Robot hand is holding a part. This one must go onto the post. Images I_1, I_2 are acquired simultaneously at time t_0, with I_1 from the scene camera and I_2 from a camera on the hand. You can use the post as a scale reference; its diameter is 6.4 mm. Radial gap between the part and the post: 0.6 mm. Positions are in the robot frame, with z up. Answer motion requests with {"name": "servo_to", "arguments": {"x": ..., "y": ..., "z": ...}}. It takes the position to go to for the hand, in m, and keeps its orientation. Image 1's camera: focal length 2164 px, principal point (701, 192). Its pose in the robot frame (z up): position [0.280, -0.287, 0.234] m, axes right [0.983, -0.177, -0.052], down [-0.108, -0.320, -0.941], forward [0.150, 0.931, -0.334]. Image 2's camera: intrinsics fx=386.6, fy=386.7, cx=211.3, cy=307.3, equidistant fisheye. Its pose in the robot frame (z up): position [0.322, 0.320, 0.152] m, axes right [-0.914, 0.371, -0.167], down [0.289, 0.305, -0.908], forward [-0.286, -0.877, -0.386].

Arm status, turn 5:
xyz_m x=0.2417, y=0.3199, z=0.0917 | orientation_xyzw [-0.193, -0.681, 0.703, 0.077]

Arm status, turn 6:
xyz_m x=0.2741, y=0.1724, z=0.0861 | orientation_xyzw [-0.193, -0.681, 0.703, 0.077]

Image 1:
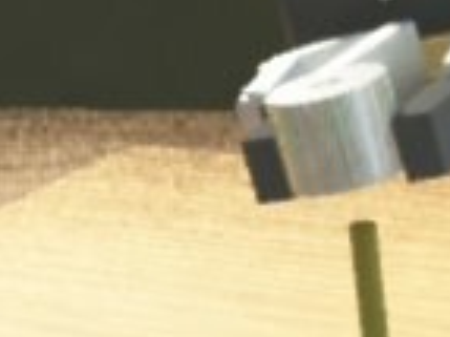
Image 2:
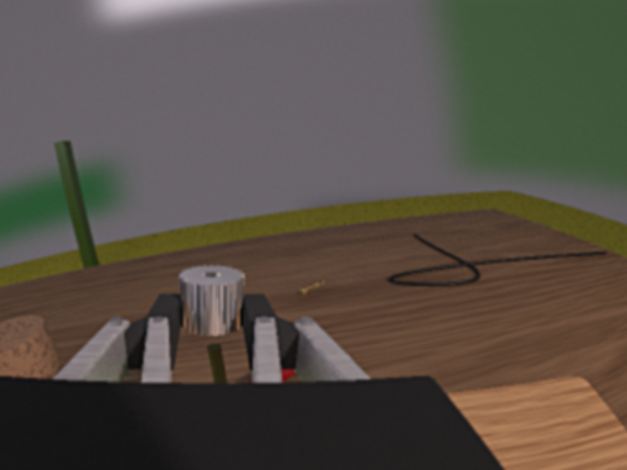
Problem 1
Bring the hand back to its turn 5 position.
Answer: {"name": "servo_to", "arguments": {"x": 0.2417, "y": 0.3199, "z": 0.0917}}
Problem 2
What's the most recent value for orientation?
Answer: [-0.193, -0.681, 0.703, 0.077]
